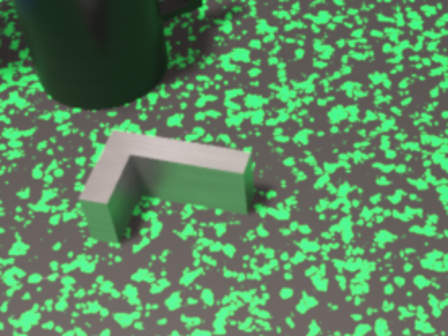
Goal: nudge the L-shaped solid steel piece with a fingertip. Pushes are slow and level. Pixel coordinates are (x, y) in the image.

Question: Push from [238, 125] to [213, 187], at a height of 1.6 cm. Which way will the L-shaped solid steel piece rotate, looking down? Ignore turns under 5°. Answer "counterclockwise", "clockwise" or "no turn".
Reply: clockwise
